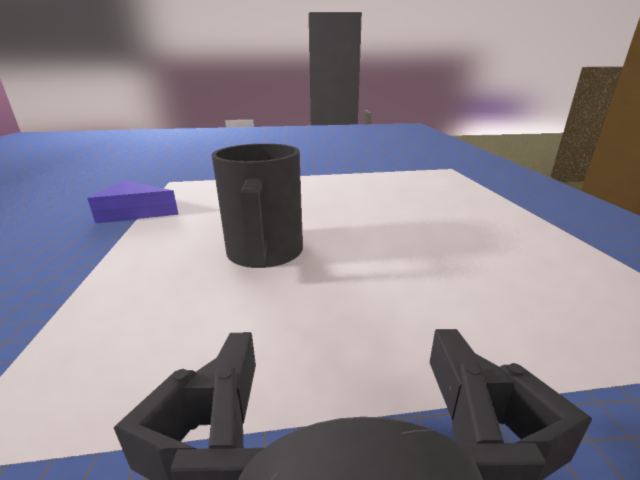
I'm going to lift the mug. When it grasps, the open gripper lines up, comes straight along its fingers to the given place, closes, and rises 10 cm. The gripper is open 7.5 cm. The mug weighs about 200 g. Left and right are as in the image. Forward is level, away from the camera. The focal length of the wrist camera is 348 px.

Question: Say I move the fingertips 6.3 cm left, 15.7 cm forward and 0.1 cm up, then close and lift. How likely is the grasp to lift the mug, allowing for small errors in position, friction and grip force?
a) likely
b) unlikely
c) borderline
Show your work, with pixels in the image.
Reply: Open fingertips: (210, 211) and (301, 209)
Their height above the table: 4.8 cm
Way in: clear.
The fingers overlap it by 4.0 cm from their tips.
Width at the pads: 1.2 cm
Once gripped, the pads press on it head-on.
Weight: about 200 g
Center of mass: (260, 212)
The pads can hold that.
Answer: a

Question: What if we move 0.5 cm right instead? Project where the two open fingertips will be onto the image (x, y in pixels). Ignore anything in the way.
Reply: (266, 349) and (444, 346)

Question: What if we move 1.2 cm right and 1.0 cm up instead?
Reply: (282, 331) and (465, 328)

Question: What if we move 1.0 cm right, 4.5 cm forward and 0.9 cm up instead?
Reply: (286, 274) and (429, 272)
